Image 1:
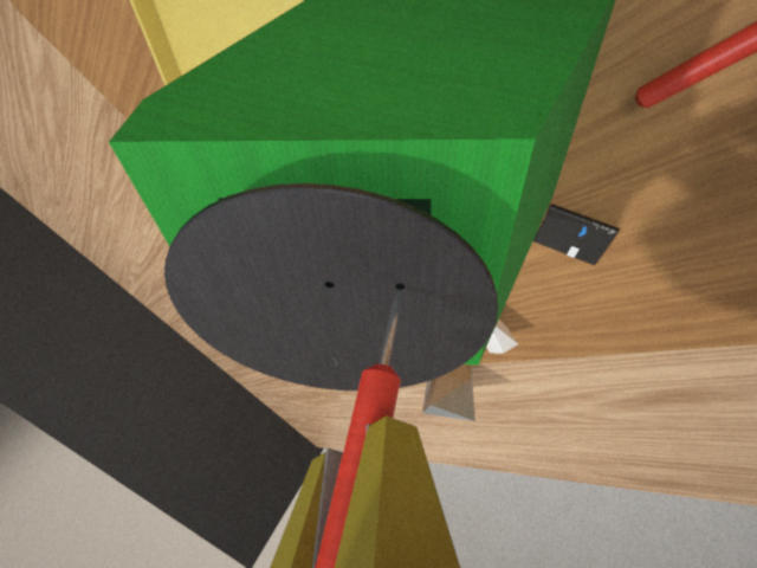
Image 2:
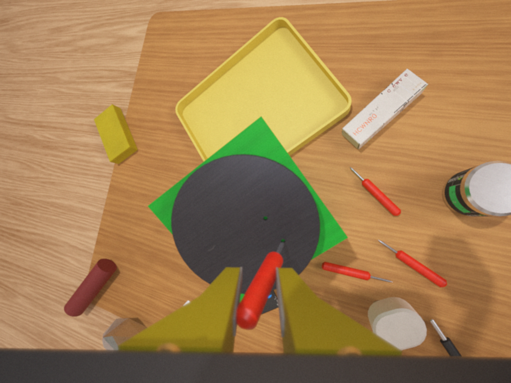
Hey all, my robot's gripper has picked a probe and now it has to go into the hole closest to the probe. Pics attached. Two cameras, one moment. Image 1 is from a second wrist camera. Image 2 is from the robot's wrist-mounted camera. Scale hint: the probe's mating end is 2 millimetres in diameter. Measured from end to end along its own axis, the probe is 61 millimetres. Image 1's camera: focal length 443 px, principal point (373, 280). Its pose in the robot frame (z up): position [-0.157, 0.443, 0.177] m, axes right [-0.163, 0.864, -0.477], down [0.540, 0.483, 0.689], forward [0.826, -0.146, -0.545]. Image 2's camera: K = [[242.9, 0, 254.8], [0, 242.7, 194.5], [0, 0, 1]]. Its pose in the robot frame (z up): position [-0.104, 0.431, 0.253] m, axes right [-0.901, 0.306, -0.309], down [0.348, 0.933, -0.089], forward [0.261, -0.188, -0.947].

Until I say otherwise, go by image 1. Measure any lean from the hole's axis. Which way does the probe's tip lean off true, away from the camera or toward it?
Toward

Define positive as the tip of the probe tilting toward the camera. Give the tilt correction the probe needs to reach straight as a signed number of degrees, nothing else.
-11

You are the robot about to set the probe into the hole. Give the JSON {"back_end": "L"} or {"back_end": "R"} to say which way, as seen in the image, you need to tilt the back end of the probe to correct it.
{"back_end": "R"}

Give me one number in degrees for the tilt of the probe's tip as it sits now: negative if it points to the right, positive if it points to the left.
-8°

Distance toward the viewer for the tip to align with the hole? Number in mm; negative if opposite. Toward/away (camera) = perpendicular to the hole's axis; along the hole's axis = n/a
0

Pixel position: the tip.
(400, 290)

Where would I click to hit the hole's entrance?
(400, 286)

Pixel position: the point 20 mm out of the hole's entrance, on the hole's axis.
(396, 365)

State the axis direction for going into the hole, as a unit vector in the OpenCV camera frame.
[0.08, -0.77, 0.64]

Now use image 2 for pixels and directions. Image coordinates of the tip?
(283, 242)

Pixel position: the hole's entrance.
(283, 241)

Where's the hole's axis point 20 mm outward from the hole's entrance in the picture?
(284, 259)

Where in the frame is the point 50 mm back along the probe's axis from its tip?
(254, 300)

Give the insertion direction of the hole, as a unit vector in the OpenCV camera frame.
[0.07, -0.25, 0.97]

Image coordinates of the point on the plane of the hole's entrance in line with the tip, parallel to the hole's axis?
(283, 241)

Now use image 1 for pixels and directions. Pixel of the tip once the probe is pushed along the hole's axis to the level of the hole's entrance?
(400, 286)
